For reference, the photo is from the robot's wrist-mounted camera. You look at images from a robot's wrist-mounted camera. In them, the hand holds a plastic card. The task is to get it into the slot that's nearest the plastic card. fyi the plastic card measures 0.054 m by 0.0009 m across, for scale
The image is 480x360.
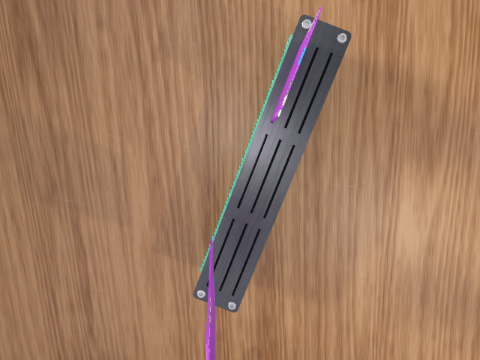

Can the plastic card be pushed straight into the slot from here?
No. Tilt the plastic card's tail end 8° to the left, pivoting on its tip. Twist it 22° clockwise, as seen from its tail end. Then guide it straight in.
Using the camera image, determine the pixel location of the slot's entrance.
(220, 253)
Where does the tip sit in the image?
(213, 277)
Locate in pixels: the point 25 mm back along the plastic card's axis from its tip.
(212, 302)
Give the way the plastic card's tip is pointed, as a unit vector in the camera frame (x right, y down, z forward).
[-0.07, -0.20, 0.98]
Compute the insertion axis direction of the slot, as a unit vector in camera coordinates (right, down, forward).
[0.04, -0.14, 0.99]
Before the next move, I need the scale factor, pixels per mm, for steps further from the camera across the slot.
1.3
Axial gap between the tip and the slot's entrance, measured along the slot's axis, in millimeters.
38.2 mm
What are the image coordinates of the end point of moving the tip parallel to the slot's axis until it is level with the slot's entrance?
(220, 253)
